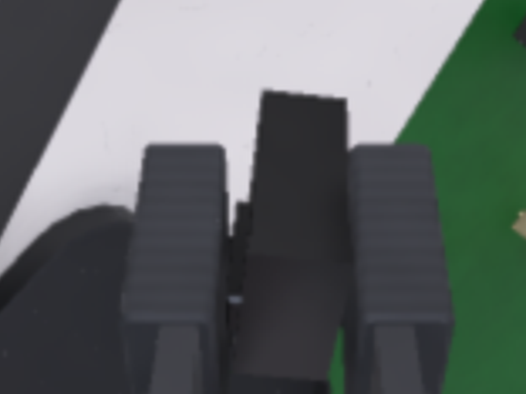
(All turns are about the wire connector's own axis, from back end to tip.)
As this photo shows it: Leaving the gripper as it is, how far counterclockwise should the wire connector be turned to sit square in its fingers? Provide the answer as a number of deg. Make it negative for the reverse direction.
6.4

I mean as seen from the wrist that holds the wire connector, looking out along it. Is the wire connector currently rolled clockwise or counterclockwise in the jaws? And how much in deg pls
Clockwise, 6.4°

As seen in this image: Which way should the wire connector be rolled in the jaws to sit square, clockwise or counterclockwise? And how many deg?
Counterclockwise, 6.4°

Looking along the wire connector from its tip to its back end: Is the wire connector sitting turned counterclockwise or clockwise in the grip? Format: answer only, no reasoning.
Counterclockwise
